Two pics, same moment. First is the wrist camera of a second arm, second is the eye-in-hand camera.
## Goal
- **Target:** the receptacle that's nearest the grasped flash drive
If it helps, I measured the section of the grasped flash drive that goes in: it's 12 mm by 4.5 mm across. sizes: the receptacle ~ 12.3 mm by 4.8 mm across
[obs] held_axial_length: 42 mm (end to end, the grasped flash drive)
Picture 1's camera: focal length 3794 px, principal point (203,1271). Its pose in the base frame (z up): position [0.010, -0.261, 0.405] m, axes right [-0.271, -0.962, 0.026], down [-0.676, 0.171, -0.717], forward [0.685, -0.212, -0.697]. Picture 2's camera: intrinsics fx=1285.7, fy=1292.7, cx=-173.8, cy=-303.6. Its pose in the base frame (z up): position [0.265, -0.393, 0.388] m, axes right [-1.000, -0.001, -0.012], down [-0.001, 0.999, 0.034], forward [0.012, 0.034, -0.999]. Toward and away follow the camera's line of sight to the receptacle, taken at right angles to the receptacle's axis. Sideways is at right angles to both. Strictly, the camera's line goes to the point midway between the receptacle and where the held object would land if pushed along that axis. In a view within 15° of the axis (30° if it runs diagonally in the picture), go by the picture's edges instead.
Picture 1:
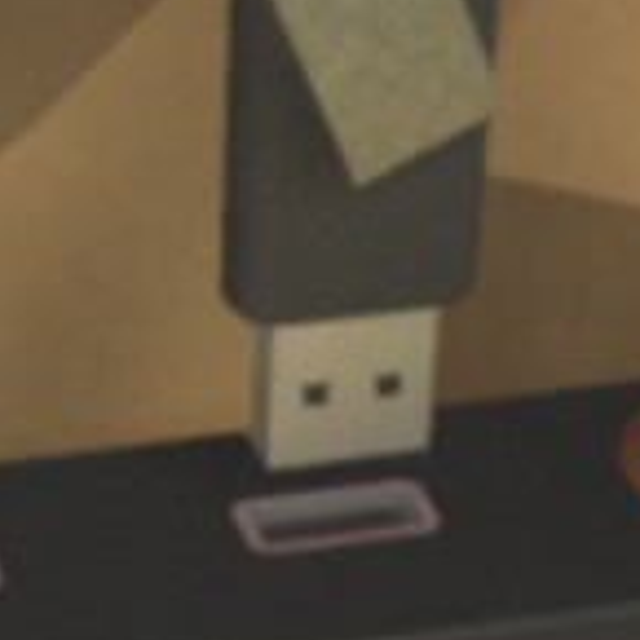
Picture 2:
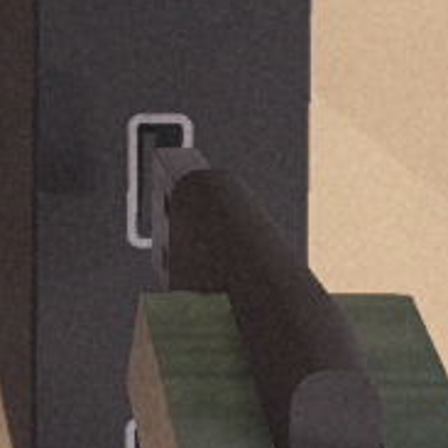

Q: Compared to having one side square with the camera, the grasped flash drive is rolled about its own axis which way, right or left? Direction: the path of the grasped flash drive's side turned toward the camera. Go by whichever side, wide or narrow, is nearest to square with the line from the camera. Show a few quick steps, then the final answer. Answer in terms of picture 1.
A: Across its tip, its midline runs from (257,454) to (419,433)
Square to the camera, that would run from (254,439) to (423,448)
So it's rolled about 19° right
Answer: right
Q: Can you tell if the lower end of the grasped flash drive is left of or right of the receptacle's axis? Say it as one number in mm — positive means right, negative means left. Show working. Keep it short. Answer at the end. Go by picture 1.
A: Tip at (338,444), receptacle at (336,516)
Gap along the axis ≈ 6.0 mm
Pushed straight in, it lands at (334,516)
Its miss has a component of 1.6 px left
Scale that way ≈ 13.89 px/mm
Offset = 1.6 / 13.89 = 0.1 mm
Answer: -0.1
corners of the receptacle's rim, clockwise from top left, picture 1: (244,509), (407,488), (427,523), (263,546)
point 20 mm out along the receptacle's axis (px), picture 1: (350,266)
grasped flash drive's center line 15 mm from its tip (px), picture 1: (349,252)
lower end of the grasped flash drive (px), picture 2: (174,206)
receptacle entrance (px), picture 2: (159,180)
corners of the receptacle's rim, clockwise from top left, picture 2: (137,122), (183,122), (181,238), (136,238)
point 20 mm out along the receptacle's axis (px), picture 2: (214,272)
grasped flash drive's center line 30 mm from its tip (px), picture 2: (273,373)
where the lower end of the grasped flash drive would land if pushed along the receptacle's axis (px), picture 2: (159,181)
